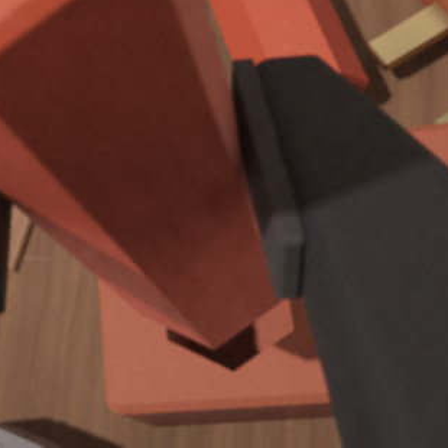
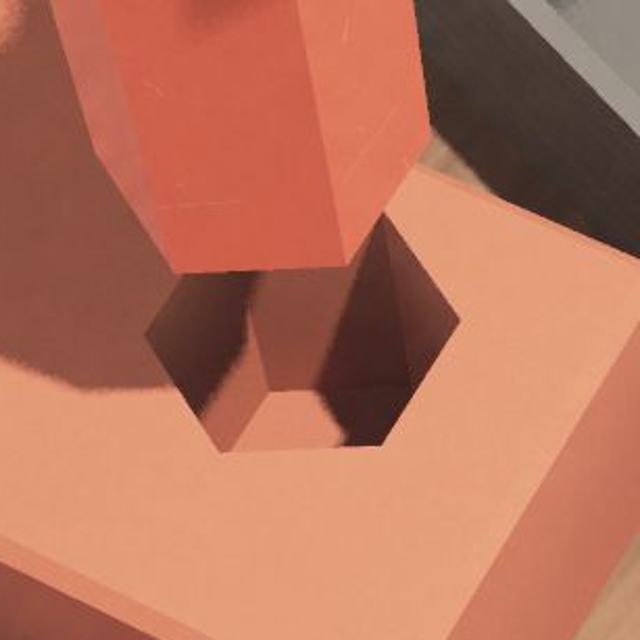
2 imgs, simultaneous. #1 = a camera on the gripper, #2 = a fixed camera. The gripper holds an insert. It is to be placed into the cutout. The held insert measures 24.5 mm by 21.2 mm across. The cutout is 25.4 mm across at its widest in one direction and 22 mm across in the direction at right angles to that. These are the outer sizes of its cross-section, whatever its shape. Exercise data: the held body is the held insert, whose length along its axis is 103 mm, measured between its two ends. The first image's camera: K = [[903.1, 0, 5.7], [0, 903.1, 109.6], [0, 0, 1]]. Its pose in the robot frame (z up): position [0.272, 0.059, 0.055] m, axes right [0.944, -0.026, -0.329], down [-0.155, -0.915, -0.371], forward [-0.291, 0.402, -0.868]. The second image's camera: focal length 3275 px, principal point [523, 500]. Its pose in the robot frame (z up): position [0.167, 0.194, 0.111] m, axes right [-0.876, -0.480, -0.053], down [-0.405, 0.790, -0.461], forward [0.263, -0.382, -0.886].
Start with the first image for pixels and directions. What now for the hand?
It's lined up and straight, so slide it straight in.
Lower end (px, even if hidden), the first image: [205, 270]
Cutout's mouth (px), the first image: [224, 299]
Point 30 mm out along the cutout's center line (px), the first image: [200, 261]
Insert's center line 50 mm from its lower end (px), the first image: [141, 169]
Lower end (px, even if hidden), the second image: [264, 152]
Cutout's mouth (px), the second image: [301, 327]
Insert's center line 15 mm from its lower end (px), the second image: [238, 31]
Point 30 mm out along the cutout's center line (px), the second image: [254, 114]
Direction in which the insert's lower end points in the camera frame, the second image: [0.05, 0.46, 0.89]
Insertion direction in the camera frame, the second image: [0.05, 0.46, 0.89]
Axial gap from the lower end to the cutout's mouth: 25 mm
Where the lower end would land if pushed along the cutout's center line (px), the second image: [303, 325]
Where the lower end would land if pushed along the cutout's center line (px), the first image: [224, 300]
